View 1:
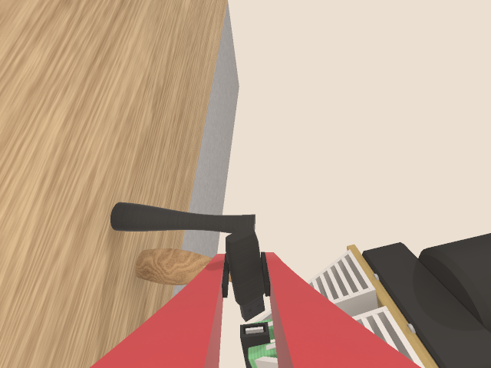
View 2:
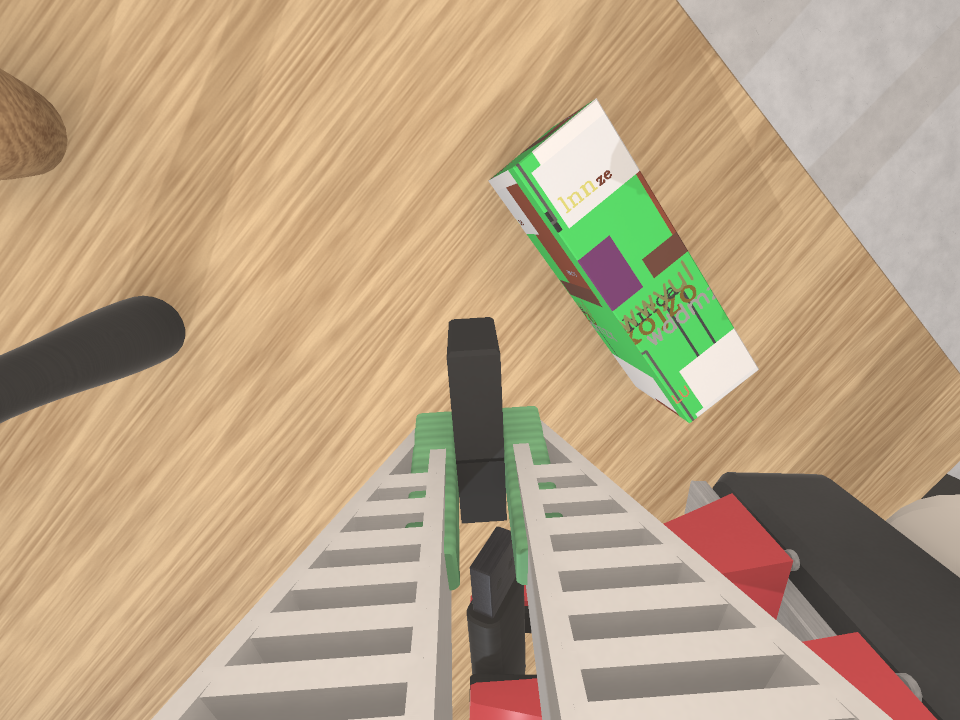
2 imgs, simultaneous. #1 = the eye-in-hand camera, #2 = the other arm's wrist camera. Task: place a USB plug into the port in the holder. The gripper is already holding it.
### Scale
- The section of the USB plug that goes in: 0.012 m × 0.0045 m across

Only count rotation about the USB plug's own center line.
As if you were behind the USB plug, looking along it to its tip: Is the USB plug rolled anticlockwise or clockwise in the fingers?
Anticlockwise

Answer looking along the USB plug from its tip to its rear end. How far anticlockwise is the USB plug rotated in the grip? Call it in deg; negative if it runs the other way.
-29.3

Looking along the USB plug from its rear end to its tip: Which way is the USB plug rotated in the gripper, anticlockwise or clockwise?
Anticlockwise

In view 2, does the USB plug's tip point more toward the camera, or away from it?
Toward

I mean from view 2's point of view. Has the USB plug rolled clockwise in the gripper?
Yes
